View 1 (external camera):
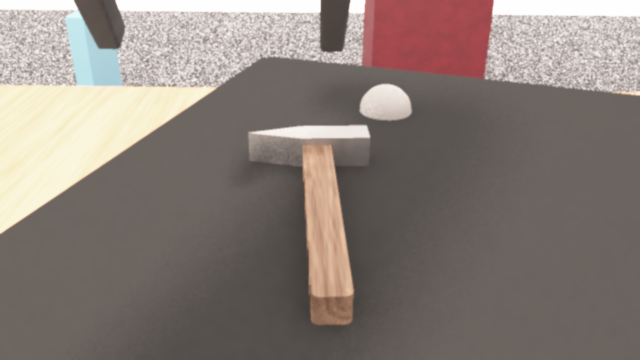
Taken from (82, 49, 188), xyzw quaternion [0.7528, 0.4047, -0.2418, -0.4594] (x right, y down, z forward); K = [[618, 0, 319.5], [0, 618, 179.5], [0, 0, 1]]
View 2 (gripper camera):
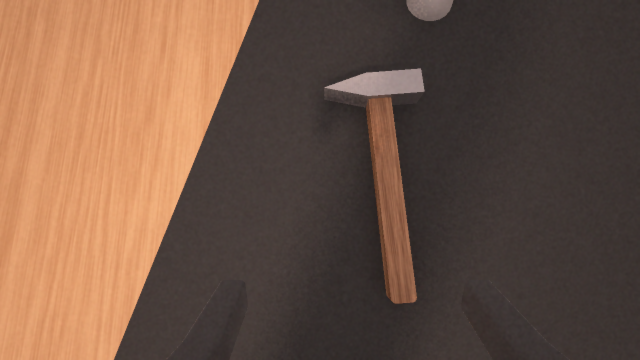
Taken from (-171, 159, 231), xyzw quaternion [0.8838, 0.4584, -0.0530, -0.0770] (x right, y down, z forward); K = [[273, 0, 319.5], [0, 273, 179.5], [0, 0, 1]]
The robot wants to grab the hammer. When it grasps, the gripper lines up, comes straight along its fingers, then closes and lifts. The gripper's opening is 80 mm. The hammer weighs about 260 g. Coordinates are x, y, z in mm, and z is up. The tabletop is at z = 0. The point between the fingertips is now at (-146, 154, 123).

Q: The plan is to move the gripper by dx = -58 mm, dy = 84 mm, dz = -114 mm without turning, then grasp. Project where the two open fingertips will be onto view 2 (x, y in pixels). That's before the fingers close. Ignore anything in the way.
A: (332, 144) and (427, 143)

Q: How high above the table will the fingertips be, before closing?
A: 9 mm

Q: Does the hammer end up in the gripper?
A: Yes.

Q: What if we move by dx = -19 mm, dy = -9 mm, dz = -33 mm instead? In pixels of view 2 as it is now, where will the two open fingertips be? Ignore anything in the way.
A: (230, 257) and (391, 256)

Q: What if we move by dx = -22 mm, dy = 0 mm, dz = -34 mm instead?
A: (242, 242) and (400, 241)
